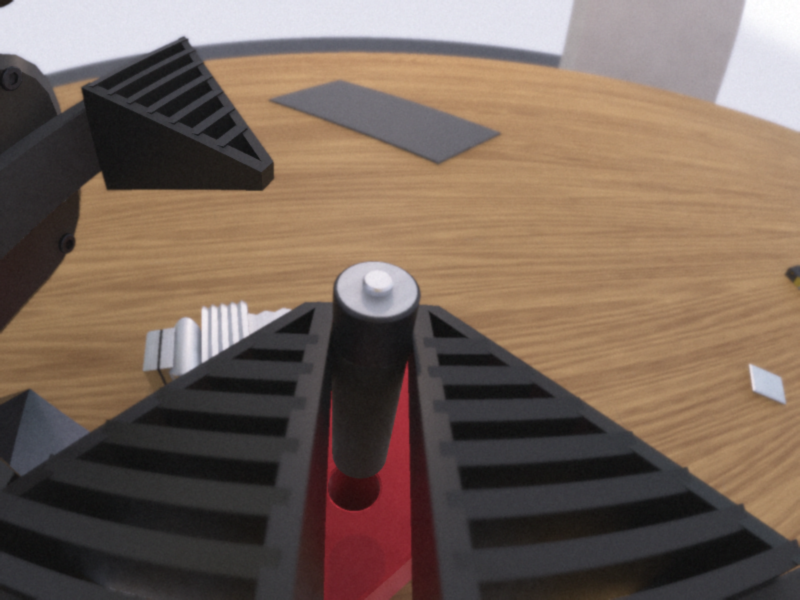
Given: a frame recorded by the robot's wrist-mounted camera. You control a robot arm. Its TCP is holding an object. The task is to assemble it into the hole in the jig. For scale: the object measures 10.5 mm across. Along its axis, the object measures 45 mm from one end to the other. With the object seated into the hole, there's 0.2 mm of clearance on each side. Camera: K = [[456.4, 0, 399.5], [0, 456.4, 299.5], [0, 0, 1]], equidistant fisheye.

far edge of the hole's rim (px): (354, 463)

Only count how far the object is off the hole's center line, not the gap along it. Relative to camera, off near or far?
Far

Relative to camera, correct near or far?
Near
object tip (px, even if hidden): (359, 454)
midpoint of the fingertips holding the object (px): (371, 313)

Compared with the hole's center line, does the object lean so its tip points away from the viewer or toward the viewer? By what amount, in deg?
1° away
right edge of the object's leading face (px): (385, 455)
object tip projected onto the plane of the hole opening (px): (358, 475)
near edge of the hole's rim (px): (353, 510)

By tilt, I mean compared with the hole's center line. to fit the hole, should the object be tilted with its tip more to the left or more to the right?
right

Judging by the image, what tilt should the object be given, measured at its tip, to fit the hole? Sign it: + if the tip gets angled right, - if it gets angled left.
2°
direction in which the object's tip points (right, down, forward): [-0.12, 0.71, 0.69]
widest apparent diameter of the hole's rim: 52 px
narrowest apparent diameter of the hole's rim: 46 px
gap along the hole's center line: 10 mm
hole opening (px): (353, 486)
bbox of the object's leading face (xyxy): [333, 432, 385, 478]
